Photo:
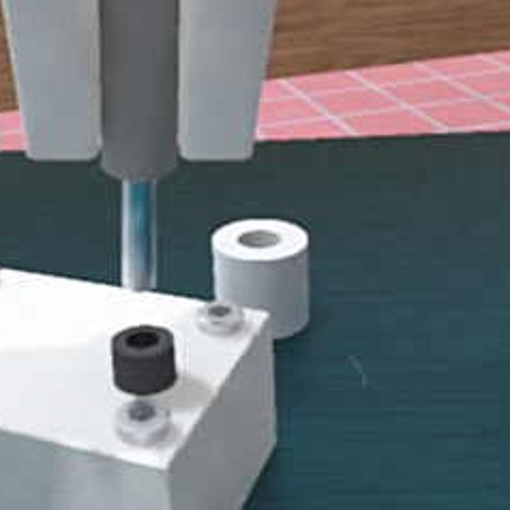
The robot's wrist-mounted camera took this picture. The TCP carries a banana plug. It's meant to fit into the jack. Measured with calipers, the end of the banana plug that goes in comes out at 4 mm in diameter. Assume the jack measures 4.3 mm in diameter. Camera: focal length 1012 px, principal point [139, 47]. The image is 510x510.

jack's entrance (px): [142, 340]
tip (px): [139, 287]
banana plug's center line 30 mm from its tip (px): [139, 70]
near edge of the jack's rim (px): [142, 349]
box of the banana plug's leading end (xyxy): [128, 281, 150, 294]
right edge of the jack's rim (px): [159, 338]
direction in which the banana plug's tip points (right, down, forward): [0.00, 0.92, 0.39]
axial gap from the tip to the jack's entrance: 5.7 mm
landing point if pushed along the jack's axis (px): [142, 328]
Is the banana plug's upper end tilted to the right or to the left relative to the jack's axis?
right
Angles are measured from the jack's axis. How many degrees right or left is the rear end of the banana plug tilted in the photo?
3.4° right.
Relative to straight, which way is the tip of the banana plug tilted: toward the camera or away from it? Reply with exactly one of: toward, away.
away
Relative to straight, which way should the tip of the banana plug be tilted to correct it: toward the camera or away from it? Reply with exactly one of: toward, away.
toward
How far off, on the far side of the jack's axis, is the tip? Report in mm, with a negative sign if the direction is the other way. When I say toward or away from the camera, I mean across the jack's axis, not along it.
+2.8
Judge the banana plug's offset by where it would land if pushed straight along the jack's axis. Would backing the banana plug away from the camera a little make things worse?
Yes
